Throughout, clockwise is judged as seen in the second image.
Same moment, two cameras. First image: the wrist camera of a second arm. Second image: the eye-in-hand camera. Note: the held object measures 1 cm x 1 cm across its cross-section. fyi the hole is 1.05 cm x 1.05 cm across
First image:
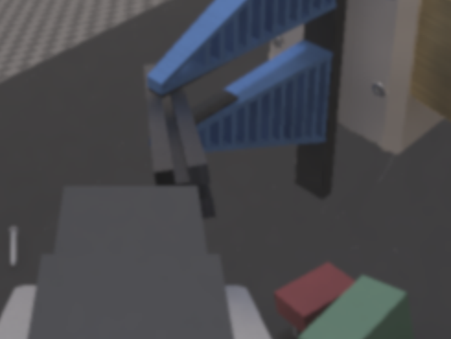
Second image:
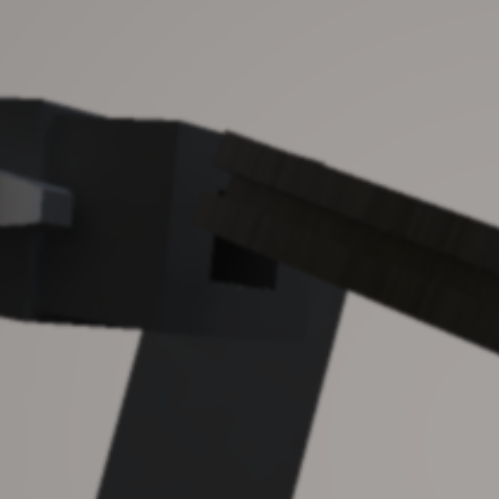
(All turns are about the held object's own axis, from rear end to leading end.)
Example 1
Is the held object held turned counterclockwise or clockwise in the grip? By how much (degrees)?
7° clockwise

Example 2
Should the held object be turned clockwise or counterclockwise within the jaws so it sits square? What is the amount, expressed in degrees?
7° counterclockwise
